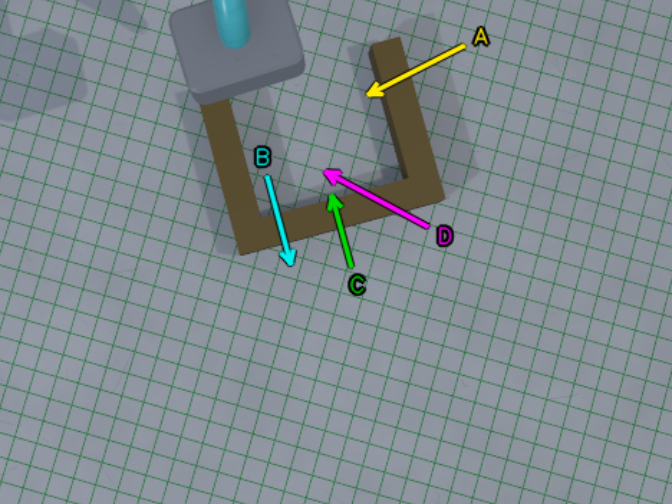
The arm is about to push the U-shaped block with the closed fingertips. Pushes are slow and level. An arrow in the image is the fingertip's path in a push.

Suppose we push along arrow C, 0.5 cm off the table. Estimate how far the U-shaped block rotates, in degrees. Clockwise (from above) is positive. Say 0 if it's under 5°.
0
